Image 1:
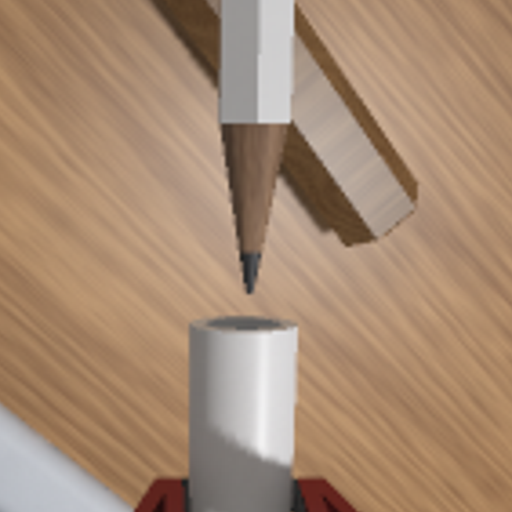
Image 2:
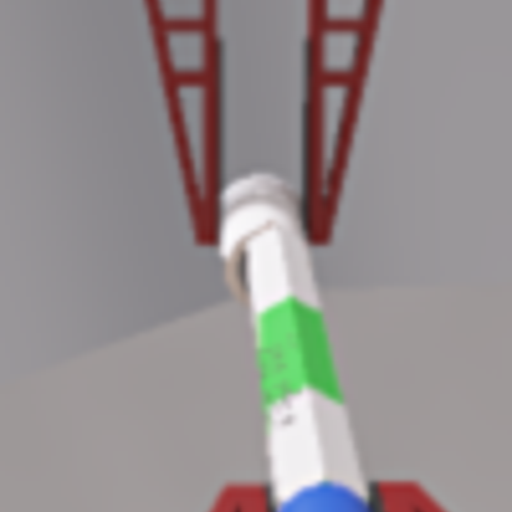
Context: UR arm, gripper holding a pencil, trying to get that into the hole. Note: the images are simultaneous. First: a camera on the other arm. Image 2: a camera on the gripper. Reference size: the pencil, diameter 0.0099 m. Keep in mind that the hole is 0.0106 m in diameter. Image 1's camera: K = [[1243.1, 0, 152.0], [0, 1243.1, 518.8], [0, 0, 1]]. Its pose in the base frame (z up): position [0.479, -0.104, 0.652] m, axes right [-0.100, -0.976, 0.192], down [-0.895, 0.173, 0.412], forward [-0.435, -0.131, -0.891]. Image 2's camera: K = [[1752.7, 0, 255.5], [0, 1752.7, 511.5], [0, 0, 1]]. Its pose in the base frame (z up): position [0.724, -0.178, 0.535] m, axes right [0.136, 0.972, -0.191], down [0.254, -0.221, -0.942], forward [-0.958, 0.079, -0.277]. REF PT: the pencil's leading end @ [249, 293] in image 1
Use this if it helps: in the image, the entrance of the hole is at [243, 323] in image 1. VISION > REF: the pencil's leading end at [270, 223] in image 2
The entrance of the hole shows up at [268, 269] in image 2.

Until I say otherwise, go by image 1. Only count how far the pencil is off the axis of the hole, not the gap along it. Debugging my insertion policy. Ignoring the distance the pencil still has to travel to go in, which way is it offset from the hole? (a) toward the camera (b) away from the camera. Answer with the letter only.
a
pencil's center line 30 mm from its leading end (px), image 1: [255, 45]
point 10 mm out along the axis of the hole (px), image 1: [245, 249]
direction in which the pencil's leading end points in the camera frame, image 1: [0.00, 0.95, 0.30]
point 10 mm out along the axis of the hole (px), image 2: [271, 286]
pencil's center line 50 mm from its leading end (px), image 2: [285, 310]
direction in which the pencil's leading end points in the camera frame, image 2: [-0.04, -0.39, 0.92]
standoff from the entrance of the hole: 5.4 mm
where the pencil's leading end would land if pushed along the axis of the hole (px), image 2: [268, 215]
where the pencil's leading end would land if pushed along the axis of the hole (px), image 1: [248, 334]
